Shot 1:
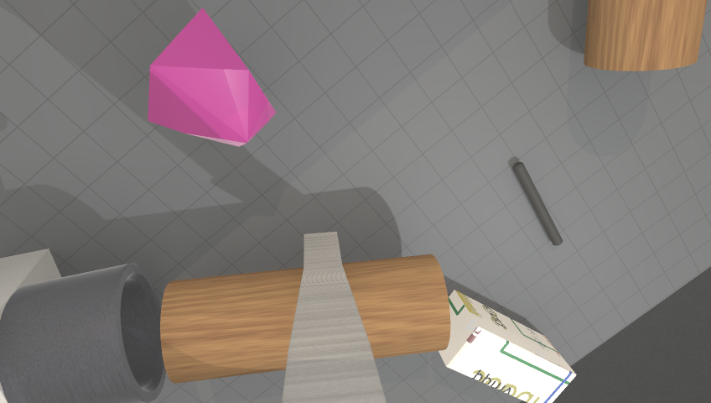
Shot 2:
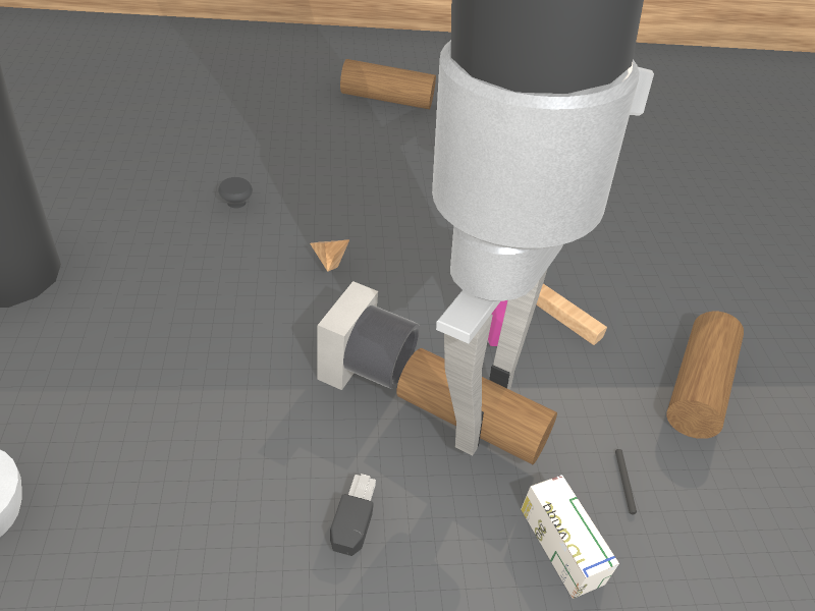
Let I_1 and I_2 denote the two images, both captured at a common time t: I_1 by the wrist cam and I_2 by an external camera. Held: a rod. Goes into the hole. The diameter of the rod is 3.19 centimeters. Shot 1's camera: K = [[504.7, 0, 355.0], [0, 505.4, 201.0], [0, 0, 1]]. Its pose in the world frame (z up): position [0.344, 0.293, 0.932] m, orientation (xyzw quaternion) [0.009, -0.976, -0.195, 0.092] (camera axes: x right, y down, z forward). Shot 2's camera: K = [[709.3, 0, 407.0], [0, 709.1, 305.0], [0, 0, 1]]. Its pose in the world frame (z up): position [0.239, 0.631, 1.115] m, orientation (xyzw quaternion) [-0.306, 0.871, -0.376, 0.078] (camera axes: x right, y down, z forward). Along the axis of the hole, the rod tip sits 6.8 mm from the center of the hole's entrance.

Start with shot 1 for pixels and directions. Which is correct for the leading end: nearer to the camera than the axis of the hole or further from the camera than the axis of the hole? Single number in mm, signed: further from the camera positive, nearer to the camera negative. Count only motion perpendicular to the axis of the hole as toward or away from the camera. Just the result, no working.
7.3
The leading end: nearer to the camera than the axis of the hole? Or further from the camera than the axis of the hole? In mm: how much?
Further, 7.3 mm
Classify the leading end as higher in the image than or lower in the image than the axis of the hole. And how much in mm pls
Lower, 2.1 mm
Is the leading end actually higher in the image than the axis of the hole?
No
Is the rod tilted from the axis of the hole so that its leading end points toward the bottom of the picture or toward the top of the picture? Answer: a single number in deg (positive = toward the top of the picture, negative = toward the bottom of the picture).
6
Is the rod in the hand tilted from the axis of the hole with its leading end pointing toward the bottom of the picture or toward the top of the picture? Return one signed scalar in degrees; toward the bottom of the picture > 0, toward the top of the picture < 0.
-6
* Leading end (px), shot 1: (174, 330)
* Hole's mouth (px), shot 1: (144, 330)
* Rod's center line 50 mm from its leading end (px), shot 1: (329, 313)
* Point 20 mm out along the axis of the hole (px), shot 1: (210, 316)
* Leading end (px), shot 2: (410, 372)
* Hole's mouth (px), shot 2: (405, 356)
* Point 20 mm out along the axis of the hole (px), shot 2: (436, 369)
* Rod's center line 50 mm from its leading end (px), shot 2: (486, 409)
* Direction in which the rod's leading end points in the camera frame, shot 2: [-0.86, -0.39, 0.34]
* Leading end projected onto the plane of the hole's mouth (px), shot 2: (400, 368)
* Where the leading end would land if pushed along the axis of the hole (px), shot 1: (153, 335)
